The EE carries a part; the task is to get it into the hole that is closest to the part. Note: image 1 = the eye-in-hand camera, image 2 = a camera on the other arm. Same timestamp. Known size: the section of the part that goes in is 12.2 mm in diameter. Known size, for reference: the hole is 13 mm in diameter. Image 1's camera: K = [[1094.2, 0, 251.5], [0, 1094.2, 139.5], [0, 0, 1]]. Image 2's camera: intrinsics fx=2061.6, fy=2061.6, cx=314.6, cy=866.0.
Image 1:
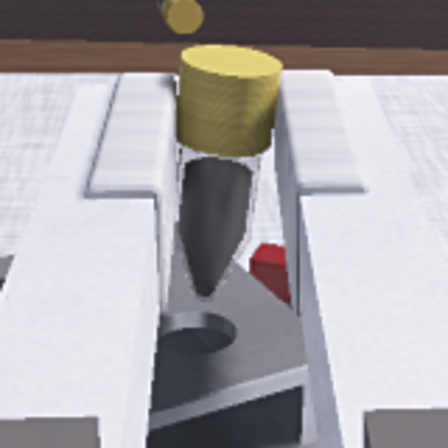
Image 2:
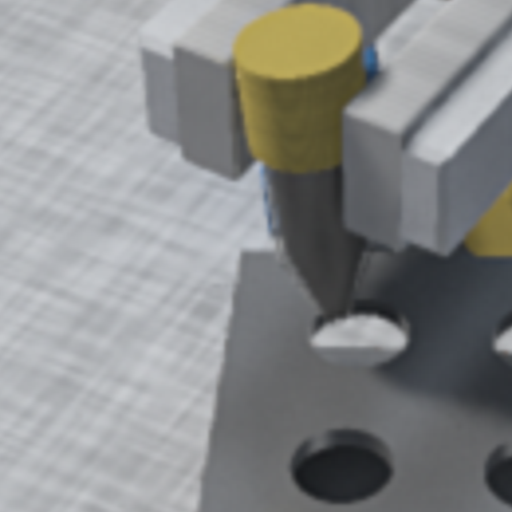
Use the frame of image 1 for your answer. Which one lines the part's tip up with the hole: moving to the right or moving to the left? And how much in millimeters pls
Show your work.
Lower end at (203, 297), hole at (195, 332)
Gap along the axis ≈ 4.4 mm
Pushed straight in, it lands at (203, 321)
Its miss has a component of 7.7 px to the right
Scale that way ≈ 6.4 px/mm
Offset = 7.7 / 6.4 = 1.2 mm
Answer: left, 1.2 mm

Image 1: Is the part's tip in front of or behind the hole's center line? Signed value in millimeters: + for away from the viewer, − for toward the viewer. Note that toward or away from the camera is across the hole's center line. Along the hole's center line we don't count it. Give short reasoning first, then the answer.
Image 1: lower end at (203, 297), hole at (195, 332)
Image 2: lower end at (336, 318), hole at (358, 332)
Let g be the gap along the axis, d the offset away from image 1's camera, and s the offset to the right in image 1
s ≈ 1.2 mm
In image 1 it looks 5.4 mm out along the axis: 0.86 g + 0.51 d = 5.4
In image 2 it looks 1.9 mm out along the axis: 0.75 g - 0.56 d + 0.36 s = 1.9
Solving: g = 4.4 mm, d = 3.2 mm
Answer: 3.2

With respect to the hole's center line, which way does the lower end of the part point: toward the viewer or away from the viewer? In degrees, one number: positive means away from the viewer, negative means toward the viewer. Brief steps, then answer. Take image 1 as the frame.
If it were straight, the part would be seen about 61° from end-on
It's seen about 61° from end-on
Its upper end leans 61 - 61 = 0°
Answer: 0
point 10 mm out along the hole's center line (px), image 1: (195, 274)
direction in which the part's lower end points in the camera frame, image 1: [-0.12, 0.93, 0.35]
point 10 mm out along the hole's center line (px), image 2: (356, 271)
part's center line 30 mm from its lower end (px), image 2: (306, 110)
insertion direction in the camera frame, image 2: [0.05, 0.56, 0.83]
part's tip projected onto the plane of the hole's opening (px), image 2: (337, 344)

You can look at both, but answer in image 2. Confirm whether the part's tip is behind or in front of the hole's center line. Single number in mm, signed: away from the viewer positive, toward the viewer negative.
-2.1

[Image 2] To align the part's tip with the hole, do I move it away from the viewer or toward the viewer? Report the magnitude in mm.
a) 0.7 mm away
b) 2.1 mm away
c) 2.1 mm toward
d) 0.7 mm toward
b
